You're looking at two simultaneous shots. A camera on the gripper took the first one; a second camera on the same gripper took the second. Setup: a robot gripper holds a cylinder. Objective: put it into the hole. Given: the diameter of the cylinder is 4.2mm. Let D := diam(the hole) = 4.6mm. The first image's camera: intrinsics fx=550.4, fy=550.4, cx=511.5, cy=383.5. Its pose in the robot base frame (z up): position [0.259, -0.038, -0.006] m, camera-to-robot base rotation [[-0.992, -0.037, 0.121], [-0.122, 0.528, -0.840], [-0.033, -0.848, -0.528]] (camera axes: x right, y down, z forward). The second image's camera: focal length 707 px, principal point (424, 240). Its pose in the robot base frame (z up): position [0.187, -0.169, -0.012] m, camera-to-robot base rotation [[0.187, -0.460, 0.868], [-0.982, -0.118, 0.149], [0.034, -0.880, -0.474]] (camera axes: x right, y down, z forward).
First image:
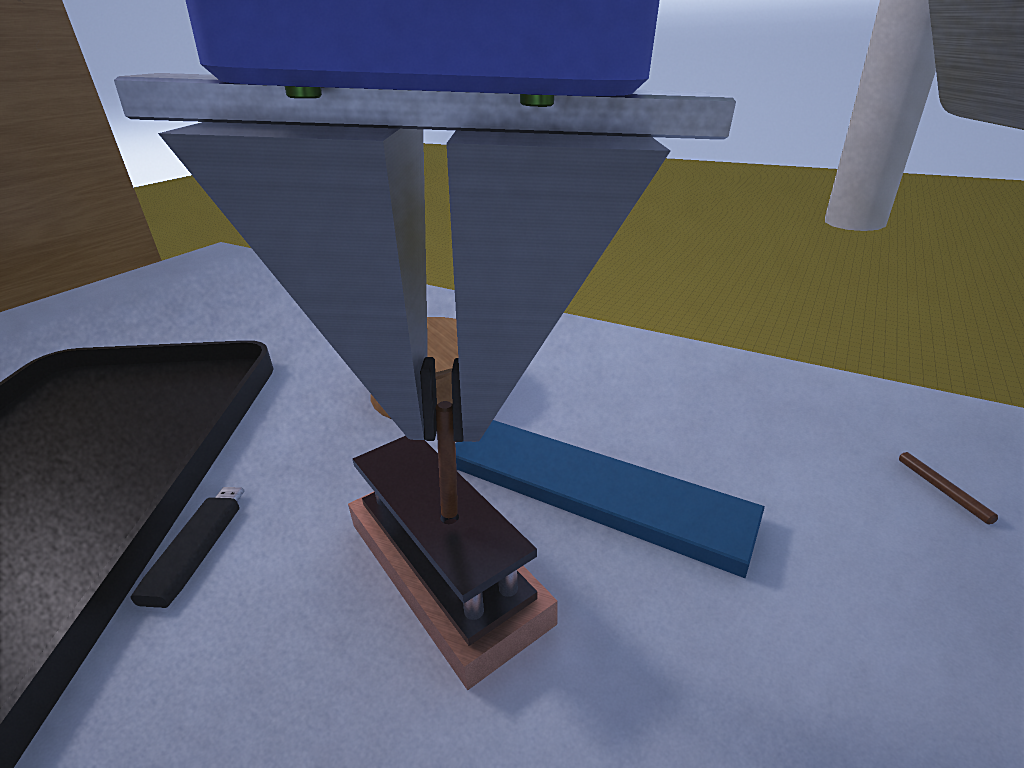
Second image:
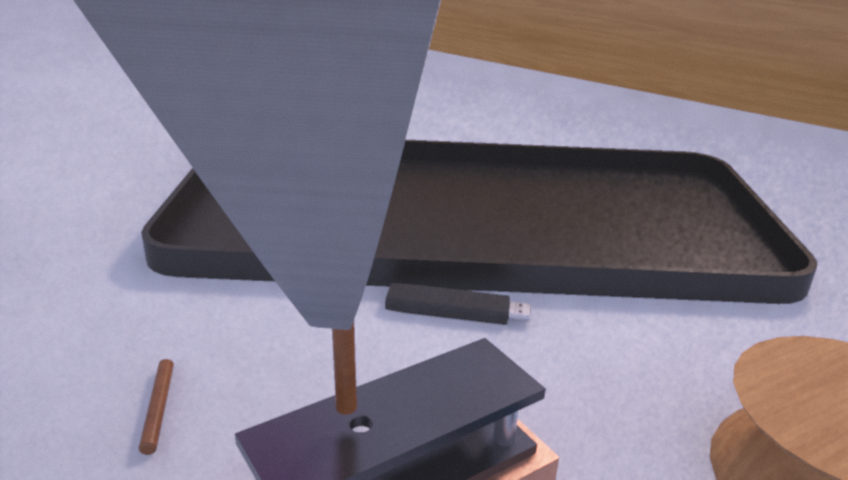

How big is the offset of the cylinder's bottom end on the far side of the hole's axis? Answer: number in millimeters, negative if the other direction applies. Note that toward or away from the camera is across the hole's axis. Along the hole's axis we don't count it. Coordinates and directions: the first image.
-2.8
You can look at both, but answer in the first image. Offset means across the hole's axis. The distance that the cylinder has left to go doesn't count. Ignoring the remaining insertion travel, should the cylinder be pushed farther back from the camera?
Yes.
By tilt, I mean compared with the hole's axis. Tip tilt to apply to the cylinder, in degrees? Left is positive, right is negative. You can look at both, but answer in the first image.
-4°
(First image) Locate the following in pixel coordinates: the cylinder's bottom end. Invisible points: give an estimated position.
(449, 513)
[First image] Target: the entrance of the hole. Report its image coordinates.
(449, 517)
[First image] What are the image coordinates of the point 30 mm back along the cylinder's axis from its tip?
(445, 418)
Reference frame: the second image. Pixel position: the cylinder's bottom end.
(346, 409)
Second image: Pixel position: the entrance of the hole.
(360, 423)
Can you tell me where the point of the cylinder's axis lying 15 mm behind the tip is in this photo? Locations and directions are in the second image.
(344, 351)
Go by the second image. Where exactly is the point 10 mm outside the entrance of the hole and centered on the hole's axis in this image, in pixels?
(360, 384)
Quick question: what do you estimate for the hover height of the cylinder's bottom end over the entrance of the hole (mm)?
4.0 mm
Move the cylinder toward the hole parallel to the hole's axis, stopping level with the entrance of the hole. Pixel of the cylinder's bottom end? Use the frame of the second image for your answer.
(346, 424)
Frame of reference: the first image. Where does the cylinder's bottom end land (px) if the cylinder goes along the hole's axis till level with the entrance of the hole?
(450, 525)
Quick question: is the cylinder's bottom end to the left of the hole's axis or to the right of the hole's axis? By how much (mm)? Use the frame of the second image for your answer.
Left, 2.8 mm
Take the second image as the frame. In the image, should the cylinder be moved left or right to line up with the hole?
Right
